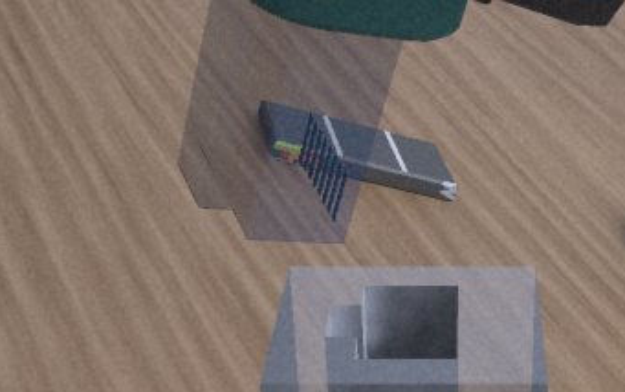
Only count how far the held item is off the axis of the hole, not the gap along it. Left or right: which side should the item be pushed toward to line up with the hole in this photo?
right

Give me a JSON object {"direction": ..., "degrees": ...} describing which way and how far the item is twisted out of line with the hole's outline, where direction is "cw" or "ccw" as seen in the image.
{"direction": "ccw", "degrees": 25}

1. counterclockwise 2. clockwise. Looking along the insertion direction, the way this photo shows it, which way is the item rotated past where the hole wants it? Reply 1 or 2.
1

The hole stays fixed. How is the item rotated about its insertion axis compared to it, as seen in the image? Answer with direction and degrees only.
counterclockwise 25 degrees

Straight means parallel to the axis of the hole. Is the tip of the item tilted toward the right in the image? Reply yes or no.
no

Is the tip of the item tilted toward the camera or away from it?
away

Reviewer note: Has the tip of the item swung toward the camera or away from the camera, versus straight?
The tip has swung 9° away from the camera.

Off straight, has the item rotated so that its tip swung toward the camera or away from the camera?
Away from the camera
